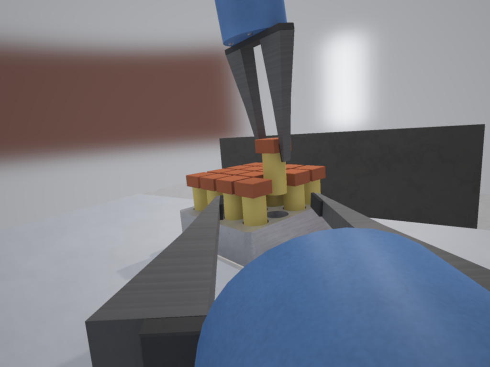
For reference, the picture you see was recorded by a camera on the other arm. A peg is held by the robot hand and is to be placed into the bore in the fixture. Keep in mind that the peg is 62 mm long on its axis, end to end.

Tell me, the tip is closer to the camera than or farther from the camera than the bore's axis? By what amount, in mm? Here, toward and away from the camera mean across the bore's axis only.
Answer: Can't tell exactly from this view: probably between 9.0 mm closer and 7.0 mm farther. A closer look or another angle would help.
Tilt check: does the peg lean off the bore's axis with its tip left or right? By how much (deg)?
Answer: 0 degrees
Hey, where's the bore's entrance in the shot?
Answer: (276, 214)
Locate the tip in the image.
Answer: (275, 192)
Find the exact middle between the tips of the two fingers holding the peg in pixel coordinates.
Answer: (275, 160)
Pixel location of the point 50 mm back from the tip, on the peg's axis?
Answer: (273, 149)
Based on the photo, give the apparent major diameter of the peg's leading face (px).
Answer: 22 px
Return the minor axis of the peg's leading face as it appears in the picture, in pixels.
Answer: 5 px
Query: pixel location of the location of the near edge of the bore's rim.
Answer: (276, 218)
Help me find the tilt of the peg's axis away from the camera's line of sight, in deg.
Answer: 77 degrees
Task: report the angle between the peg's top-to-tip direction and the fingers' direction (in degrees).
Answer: 8 degrees
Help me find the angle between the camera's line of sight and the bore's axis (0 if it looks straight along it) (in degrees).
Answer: 73 degrees
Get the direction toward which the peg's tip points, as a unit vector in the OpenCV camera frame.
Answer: [0.07, 0.98, 0.19]
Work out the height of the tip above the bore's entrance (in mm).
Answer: 25.3 mm
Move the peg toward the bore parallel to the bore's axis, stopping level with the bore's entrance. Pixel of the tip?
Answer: (276, 214)
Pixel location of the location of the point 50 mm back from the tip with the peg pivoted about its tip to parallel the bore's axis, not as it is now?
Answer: (273, 149)
